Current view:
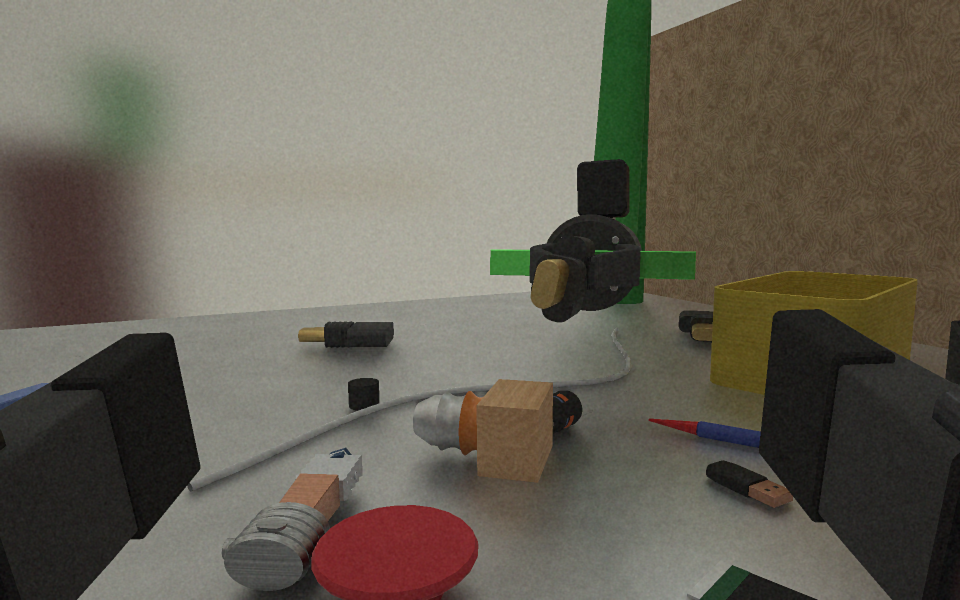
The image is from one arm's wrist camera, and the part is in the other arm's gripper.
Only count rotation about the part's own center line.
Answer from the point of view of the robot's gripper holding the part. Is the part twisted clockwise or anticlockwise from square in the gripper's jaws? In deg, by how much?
Anticlockwise, 12°
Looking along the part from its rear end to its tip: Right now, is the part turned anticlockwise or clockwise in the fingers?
Anticlockwise
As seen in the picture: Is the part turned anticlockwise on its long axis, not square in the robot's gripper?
No
